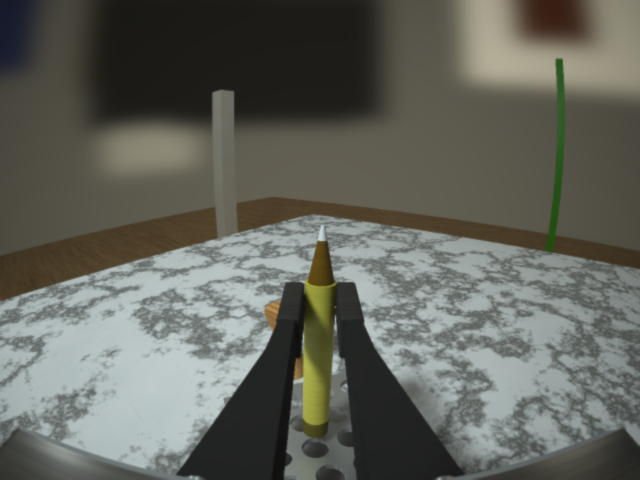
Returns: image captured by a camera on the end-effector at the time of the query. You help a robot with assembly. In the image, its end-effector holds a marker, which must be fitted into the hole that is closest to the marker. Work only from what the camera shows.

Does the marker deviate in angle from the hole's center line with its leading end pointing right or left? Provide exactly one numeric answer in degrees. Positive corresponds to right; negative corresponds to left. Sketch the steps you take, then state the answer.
Leading end at (315, 430)
50 mm back along its center line: (318, 351)
If it were straight, that would be at (314, 355)
The difference has a component of 4.0 px right
At about 2.28 px/mm, that's 4.0 / 2.28 = 1.8 mm
Its top leans asin(1.8 / 50) = 2° that way, so its leading end points left
Final answer: -2

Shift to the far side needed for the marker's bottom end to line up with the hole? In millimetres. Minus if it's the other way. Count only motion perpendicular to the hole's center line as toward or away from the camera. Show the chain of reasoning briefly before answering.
Leading end at (315, 430), hole at (315, 447)
Gap along the axis ≈ 6.8 mm
Pushed straight in, it lands at (315, 438)
Its miss has a component of 9.0 px to the far side
Scale that way ≈ 1.39 px/mm
Offset = 9.0 / 1.39 = 6.5 mm
Final answer: -6.5

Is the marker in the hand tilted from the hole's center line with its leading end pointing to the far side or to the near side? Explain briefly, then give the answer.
If it were straight, the marker would be seen about 42° from end-on
It's seen about 45° from end-on
Its top leans 45 - 42 = 3° to the far side, so its leading end points to the near side
Final answer: near side

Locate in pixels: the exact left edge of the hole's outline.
(301, 447)

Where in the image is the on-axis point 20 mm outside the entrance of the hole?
(315, 422)

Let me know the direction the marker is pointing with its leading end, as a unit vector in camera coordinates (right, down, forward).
[-0.03, 0.98, 0.21]

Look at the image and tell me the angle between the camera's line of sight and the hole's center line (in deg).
39
